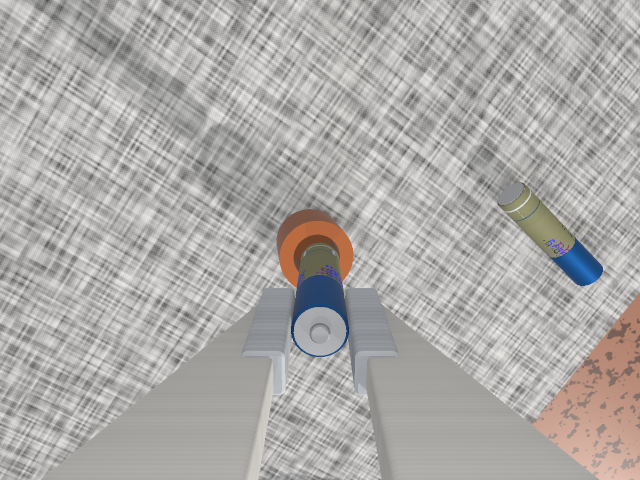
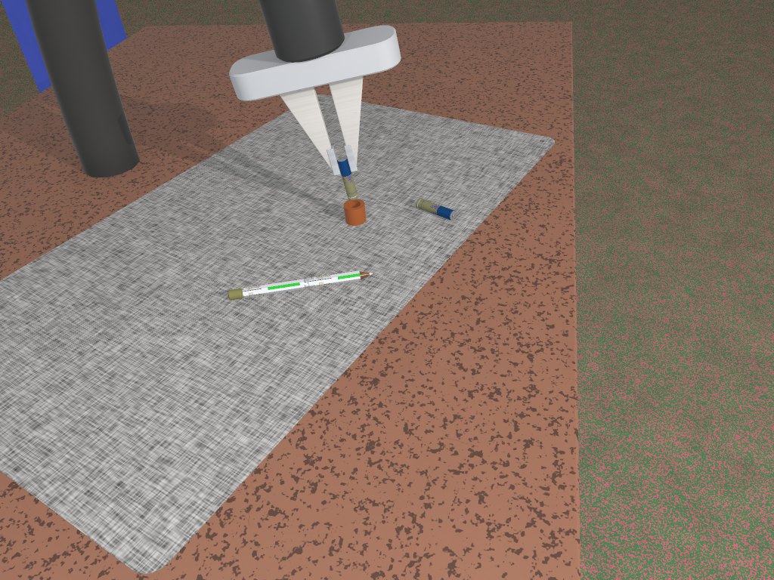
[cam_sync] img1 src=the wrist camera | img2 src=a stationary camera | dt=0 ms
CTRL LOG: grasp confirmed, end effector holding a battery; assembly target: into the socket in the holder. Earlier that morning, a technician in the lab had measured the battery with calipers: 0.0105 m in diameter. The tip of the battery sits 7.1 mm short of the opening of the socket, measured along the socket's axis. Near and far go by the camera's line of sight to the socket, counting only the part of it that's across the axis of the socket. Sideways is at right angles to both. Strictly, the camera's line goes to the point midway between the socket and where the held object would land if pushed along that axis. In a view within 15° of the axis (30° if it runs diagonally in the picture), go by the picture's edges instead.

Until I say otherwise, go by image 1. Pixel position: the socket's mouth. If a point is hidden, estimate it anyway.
(316, 257)

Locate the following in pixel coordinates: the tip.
(320, 260)

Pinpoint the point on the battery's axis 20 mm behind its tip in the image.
(320, 285)

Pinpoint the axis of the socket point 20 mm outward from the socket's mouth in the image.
(327, 279)

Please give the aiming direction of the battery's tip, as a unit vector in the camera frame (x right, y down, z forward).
[0.00, -0.24, 0.97]

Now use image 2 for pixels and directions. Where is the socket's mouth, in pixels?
(354, 204)

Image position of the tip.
(353, 197)

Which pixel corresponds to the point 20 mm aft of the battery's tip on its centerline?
(348, 180)

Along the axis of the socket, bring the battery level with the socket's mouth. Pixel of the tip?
(353, 203)

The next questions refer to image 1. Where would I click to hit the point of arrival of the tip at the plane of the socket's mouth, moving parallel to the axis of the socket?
(316, 253)

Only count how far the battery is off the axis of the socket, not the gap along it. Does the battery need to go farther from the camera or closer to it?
Farther from the camera, by 1.0 mm.

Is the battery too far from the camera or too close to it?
Too close to the camera, by 1.0 mm.

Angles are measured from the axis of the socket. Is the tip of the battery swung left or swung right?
It's swung right.

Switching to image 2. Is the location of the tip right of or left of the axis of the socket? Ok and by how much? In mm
0.0 mm
